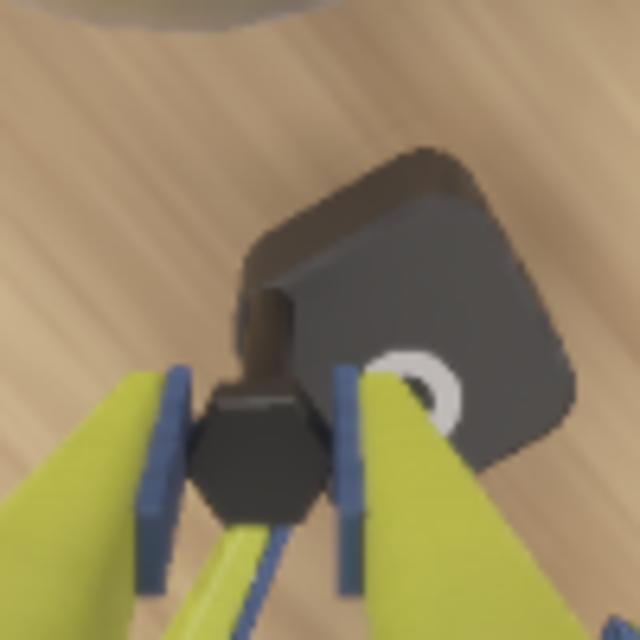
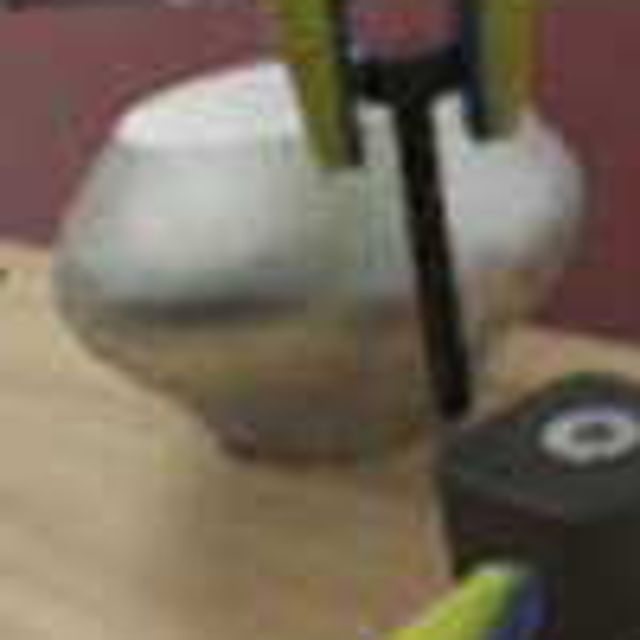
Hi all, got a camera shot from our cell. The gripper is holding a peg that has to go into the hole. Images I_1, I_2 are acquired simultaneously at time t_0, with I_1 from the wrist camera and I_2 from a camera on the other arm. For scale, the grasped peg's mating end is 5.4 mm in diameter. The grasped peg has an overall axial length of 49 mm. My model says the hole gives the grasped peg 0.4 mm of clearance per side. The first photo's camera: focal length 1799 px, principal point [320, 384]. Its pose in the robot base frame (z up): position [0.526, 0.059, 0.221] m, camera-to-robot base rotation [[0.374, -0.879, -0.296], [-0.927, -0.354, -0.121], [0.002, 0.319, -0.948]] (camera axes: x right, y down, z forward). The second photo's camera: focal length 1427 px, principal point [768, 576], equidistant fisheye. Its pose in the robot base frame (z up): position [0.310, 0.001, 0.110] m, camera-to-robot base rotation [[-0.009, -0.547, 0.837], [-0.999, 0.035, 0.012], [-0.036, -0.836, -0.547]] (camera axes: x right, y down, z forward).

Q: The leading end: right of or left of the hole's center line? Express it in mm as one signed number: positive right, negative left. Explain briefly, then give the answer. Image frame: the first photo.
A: Leading end at [271, 305], hole at [407, 401]
Gap along the axis ≈ 0.2 mm
Pushed straight in, it lands at [271, 305]
Its miss has a component of 131.3 px left
Scale that way ≈ 8.94 px/mm
Offset = 131.3 / 8.94 = 14.7 mm
Answer: -14.7
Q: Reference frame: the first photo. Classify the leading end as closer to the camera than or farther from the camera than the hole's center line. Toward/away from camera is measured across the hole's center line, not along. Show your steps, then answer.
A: The first photo: leading end at [271, 305], hole at [407, 401]
The second photo: leading end at [456, 421], hole at [592, 433]
Let g be the gap along the axis, d the offset away from the first photo's camera, and s the offset to the right in the first photo
s ≈ -14.7 mm
In the first photo it looks -12.7 mm out along the axis: 0.33 g + 0.94 d + 0.1 s = -12.7
In the second photo it looks 3.5 mm out along the axis: 0.89 g - 0.44 d + 0.12 s = 3.5
Solving: g = 0.0 mm, d = -11.9 mm
Answer: Closer
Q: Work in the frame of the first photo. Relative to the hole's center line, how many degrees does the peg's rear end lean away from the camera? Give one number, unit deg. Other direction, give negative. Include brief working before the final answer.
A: Leading end at [271, 305]
30 mm back along its center line: [264, 393]
If it were straight, that would be at [264, 393]
The difference has a component of 0.1 px closer to the camera
At about 9.97 px/mm, that's 0.1 / 9.97 = 0.0 mm
Its rear end leans asin(0.0 / 30) = 0° that way
Answer: 0
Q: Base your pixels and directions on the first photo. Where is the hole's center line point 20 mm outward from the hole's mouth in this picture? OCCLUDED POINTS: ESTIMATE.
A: [416, 466]
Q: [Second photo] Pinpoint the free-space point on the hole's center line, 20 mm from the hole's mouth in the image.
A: [577, 283]
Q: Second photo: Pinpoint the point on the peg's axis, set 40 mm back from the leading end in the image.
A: [414, 121]
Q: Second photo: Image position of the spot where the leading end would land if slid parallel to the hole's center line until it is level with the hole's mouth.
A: [456, 422]
